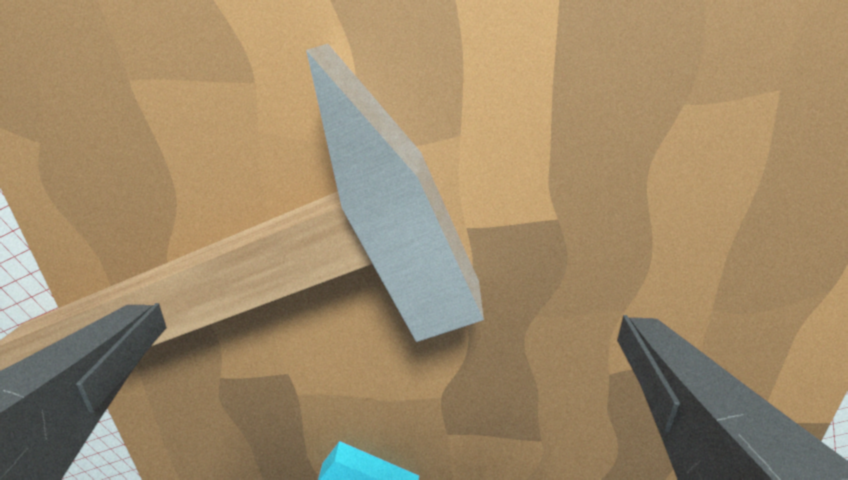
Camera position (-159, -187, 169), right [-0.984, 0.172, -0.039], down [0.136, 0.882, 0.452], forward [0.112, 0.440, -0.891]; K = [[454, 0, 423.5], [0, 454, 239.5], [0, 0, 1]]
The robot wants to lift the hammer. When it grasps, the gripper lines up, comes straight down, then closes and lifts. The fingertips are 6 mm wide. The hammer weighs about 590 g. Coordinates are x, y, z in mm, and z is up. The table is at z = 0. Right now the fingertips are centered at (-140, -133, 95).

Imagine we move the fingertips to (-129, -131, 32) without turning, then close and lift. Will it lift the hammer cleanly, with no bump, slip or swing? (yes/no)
no

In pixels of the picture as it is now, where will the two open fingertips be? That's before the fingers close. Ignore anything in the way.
(240, 209) and (520, 215)

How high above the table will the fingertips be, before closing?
32 mm
